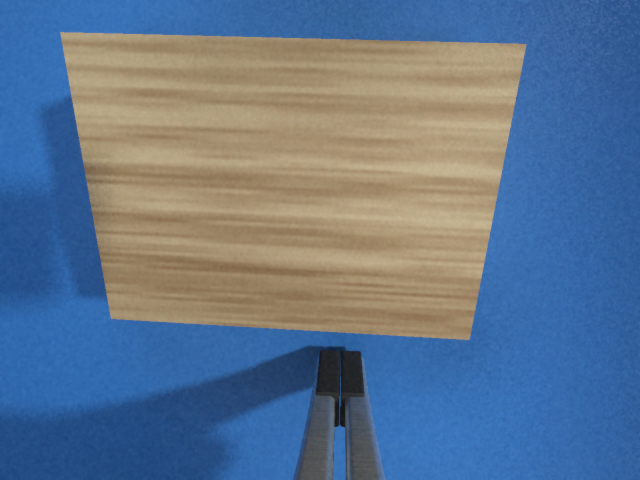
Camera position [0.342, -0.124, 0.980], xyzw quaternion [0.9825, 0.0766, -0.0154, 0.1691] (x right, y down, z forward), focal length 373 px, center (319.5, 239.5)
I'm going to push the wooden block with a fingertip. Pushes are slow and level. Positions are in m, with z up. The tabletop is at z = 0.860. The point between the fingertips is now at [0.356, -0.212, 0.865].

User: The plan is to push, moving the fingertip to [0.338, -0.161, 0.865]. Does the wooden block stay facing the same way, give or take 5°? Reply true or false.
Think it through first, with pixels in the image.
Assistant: The push goes from [340, 365] to [310, 227].
In the image, it goes mostly up.
The center of mass is at [297, 185]. Projected to the push's height, it's at [302, 175].
The push's line passes through the center of mass.
Pushing up, through the center of mass, slides it with almost no turn.
Answer: true

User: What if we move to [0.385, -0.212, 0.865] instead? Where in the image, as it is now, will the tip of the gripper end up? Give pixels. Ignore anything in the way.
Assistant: [418, 377]
